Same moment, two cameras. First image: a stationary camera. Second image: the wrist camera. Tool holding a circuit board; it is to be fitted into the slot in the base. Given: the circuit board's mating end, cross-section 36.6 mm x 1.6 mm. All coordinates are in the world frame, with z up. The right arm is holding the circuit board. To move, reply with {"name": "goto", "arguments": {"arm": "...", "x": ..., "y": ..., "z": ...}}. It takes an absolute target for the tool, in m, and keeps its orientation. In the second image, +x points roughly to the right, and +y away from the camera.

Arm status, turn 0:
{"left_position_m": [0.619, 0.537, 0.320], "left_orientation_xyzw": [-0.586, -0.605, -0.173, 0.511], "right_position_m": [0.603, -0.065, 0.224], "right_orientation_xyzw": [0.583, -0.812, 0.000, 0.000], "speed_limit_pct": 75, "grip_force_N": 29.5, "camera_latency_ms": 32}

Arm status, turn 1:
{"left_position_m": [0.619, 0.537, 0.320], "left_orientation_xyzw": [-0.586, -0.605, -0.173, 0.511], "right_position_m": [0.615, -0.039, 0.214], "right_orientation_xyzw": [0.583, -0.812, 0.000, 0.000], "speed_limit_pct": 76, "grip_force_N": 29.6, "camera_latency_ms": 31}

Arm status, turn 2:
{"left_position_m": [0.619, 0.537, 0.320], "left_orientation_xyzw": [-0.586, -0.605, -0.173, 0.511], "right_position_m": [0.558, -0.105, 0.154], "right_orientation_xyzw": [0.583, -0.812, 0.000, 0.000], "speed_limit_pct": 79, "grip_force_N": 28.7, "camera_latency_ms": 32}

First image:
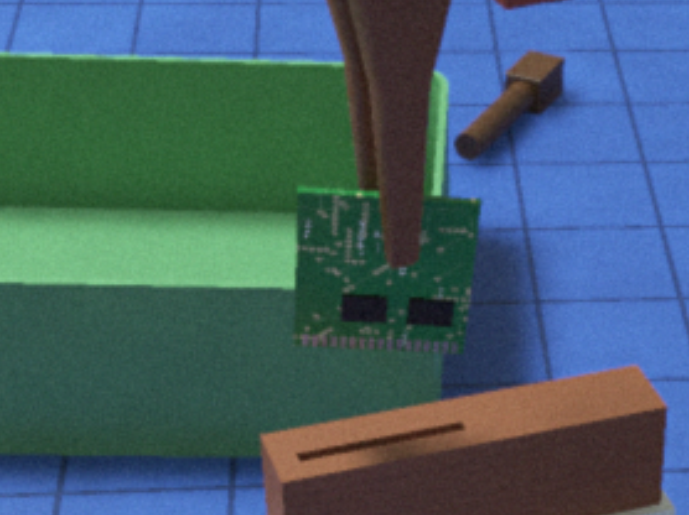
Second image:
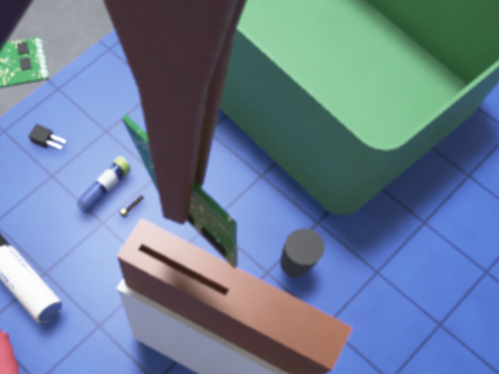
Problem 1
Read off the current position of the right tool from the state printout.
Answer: [0.558, -0.105, 0.154]
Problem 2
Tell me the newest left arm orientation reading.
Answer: [-0.586, -0.605, -0.173, 0.511]
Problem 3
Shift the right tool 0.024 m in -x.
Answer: {"name": "goto", "arguments": {"arm": "right", "x": 0.534, "y": -0.105, "z": 0.154}}
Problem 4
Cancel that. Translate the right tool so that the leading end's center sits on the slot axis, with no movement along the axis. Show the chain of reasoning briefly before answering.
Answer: Now at [0.558, -0.105, 0.154]
Move by [-0.004, -0.005, 0.000]
x: 0.558 - 0.004 = 0.554
y: -0.105 - 0.005 = -0.110
z: 0.154 + 0.000 = 0.154
=> {"name": "goto", "arguments": {"arm": "right", "x": 0.554, "y": -0.110, "z": 0.154}}
